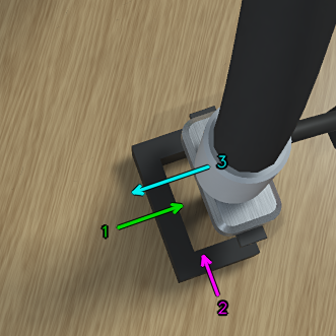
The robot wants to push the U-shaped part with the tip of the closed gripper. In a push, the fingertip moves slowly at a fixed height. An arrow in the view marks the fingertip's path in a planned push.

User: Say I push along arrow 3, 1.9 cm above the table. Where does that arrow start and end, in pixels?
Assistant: From [208, 166] to [133, 192]

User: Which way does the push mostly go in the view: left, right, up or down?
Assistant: left

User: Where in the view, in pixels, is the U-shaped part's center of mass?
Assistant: [183, 205]

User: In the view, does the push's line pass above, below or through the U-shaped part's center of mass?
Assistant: Above it

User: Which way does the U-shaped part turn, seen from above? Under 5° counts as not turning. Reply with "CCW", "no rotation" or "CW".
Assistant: CCW
